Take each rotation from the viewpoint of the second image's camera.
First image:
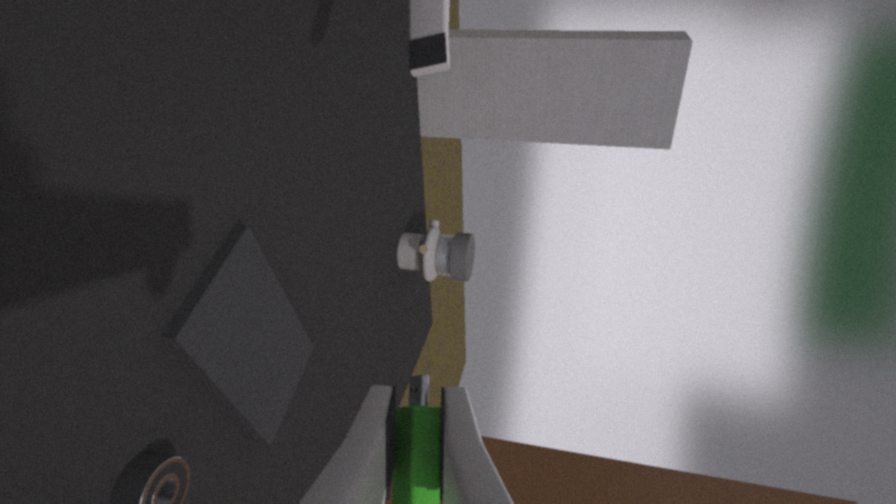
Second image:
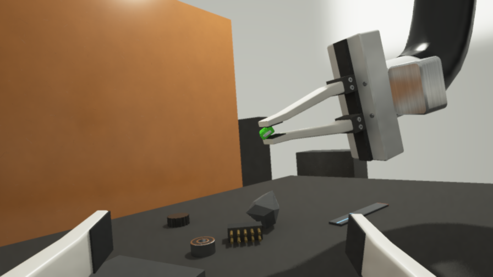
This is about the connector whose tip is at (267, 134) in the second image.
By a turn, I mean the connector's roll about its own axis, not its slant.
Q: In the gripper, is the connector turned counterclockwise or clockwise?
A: counterclockwise
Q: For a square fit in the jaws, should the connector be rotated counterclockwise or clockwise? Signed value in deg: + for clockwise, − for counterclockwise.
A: +22.8
